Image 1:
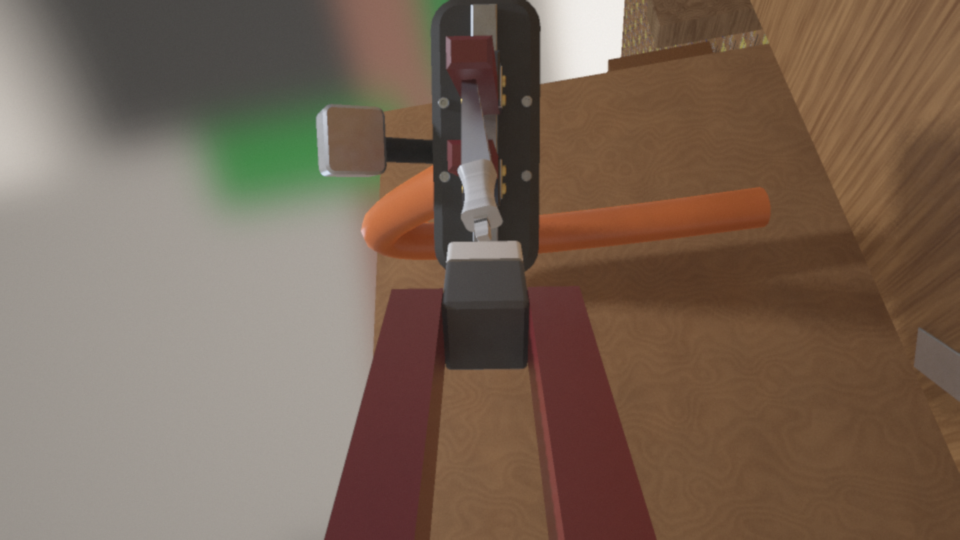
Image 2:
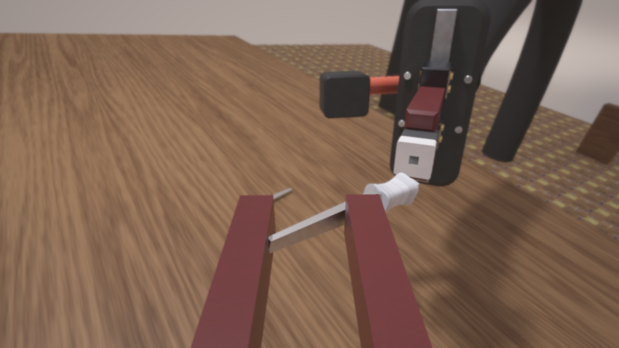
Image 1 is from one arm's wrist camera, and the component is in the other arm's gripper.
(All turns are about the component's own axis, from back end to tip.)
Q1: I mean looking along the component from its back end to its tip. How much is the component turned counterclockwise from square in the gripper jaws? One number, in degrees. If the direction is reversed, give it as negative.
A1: -20.6
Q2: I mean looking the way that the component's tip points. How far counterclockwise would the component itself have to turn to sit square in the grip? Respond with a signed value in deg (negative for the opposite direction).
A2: 20.6
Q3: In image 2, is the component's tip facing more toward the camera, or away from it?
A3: away
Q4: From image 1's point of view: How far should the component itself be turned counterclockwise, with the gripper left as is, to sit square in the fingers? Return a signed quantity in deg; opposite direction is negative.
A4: -20.6
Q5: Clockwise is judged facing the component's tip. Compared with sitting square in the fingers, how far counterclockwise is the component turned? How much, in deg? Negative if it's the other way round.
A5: 20.6
